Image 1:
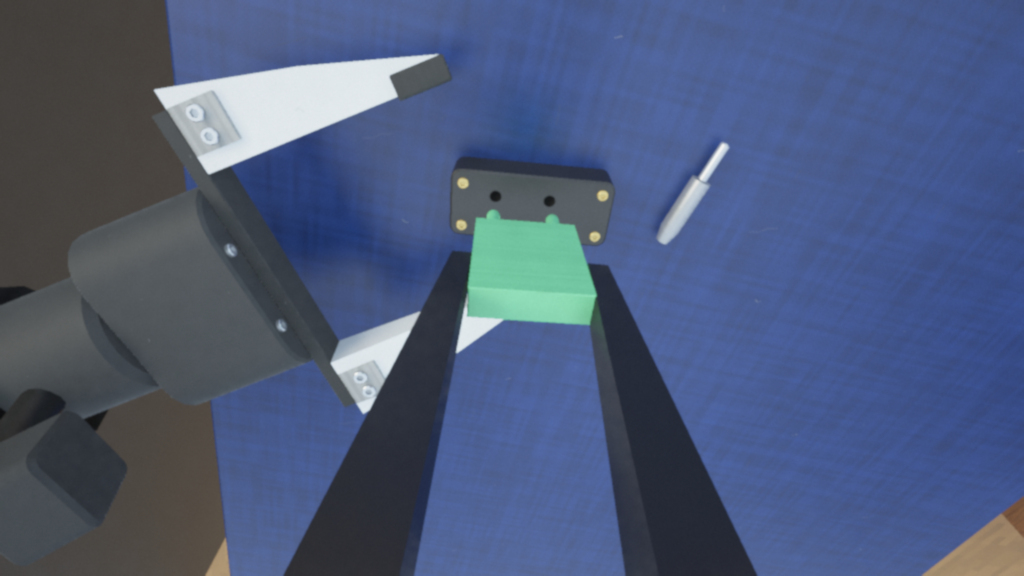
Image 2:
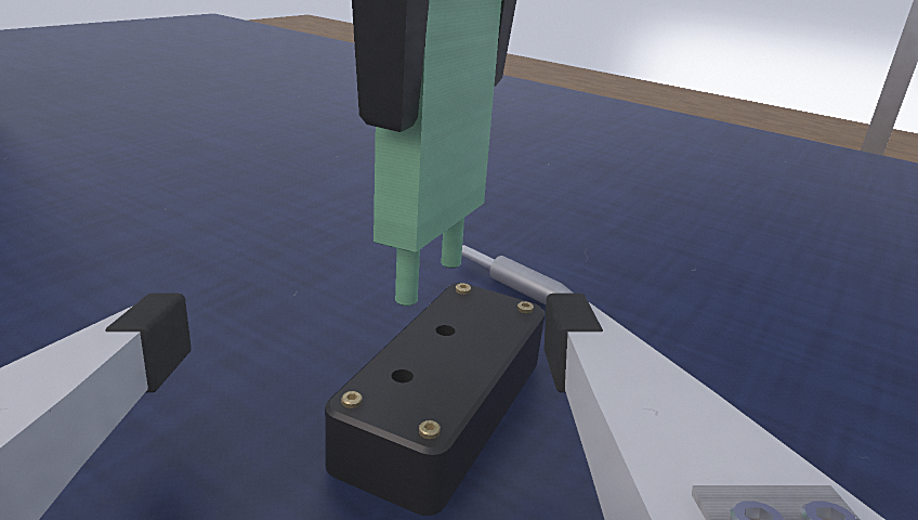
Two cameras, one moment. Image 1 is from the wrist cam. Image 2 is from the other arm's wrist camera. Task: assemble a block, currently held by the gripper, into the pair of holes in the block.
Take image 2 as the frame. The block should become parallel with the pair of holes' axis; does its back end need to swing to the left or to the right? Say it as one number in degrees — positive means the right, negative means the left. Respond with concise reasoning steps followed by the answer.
Tip at (429, 282)
50 mm back along its center line: (441, 67)
If it were straight, that would be at (445, 69)
The difference has a component of 3.5 px to the left
At about 4.84 px/mm, that's 3.5 / 4.84 = 0.7 mm
Its back end leans asin(0.7 / 50) = 1° that way, so its tip points to the right
So: +1
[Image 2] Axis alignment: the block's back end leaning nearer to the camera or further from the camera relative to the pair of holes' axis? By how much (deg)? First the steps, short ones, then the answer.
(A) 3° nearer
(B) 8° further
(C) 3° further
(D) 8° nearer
If it were straight, the block would be seen about 61° from end-on
It's seen about 64° from end-on
Its back end leans 64 - 61 = 3° further from the camera, so its tip points nearer to the camera
So: C
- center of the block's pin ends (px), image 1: (522, 217)
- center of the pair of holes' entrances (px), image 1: (522, 198)
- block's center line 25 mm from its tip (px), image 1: (525, 244)
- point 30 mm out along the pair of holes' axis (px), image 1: (522, 228)
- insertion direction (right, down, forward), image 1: [0.02, -0.53, 0.85]
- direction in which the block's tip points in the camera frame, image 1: [-0.02, -0.51, 0.86]
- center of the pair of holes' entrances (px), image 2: (425, 351)
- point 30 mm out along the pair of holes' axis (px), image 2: (432, 243)
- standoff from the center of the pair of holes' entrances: 19.8 mm
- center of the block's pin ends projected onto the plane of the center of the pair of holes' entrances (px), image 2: (425, 351)
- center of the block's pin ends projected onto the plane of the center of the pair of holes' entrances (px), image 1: (522, 198)
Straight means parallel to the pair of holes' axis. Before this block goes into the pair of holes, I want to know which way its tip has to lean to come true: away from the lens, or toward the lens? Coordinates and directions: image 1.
Toward the lens
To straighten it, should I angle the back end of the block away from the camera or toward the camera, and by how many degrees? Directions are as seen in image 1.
Away from the camera, 2 degrees
